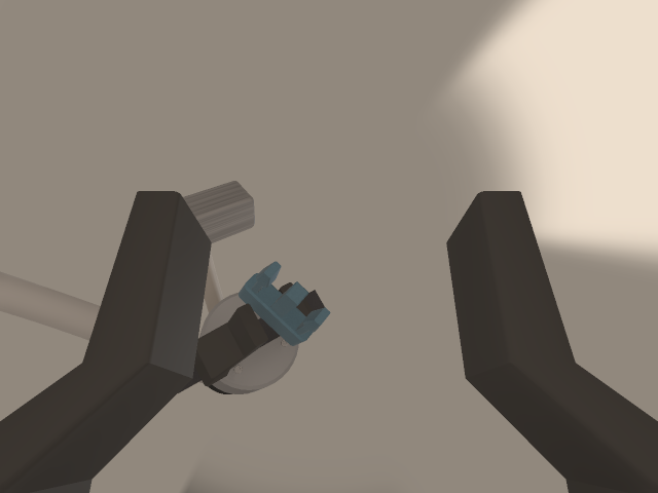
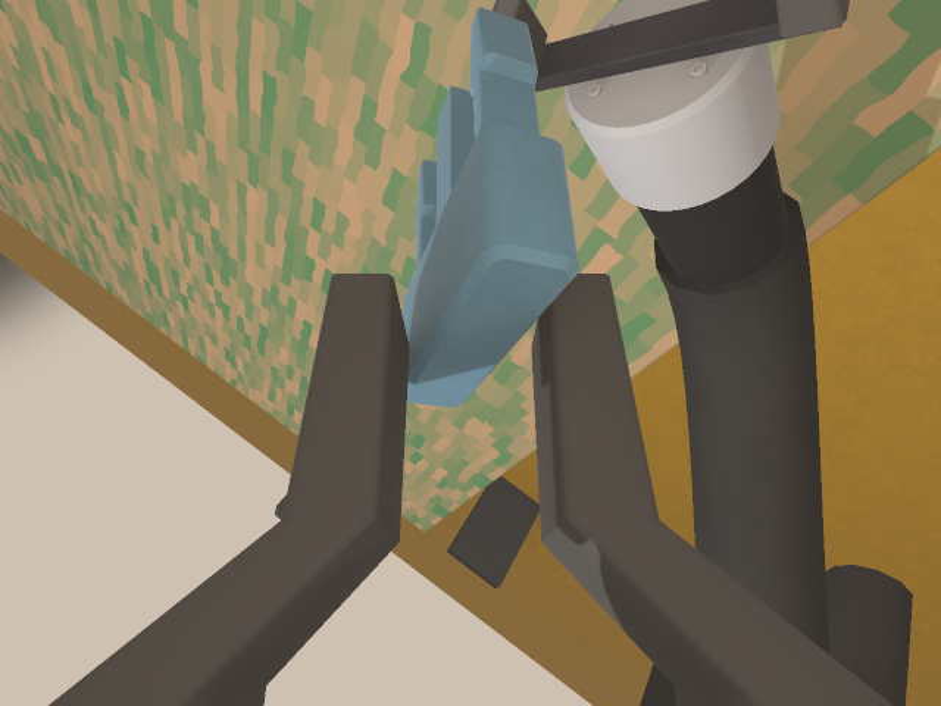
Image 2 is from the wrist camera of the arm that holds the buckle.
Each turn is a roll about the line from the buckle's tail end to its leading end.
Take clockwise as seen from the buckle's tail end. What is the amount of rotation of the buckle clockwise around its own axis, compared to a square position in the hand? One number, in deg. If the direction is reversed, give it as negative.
+19.5
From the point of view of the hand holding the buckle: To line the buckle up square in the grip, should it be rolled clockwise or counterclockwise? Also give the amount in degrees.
19.5° counterclockwise
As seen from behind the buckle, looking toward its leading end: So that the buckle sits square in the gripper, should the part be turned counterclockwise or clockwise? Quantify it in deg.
19.5° counterclockwise
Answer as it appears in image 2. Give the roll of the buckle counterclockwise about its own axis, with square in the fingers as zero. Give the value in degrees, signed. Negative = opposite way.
-19.5
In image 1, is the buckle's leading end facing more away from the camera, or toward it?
toward
